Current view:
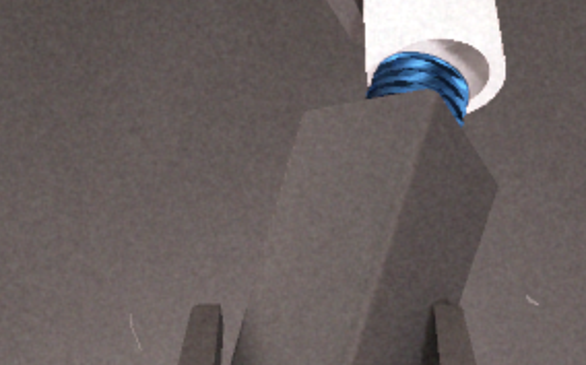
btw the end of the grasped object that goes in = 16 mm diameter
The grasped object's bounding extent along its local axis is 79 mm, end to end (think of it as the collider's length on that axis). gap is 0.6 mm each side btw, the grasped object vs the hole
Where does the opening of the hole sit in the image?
(436, 75)
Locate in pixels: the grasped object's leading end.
(422, 84)
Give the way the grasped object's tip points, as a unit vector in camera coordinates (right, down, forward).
[0.27, -0.86, 0.43]
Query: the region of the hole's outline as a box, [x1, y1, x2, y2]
[383, 38, 490, 109]
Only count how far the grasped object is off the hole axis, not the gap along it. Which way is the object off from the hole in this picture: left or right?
left
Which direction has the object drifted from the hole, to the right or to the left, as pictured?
It has drifted to the left.
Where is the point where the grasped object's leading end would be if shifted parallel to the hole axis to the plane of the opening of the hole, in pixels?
(421, 73)
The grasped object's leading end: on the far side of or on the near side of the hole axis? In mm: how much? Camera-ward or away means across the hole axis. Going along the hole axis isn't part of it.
0.8 mm to the near side
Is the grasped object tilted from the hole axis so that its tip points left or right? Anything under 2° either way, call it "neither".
Right
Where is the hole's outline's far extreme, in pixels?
(439, 109)
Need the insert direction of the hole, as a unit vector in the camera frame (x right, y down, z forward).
[-0.02, -0.89, 0.45]
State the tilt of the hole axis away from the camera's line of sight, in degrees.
48.1
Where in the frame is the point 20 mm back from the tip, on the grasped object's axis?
(391, 183)
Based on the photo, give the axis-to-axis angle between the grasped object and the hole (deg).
16.7
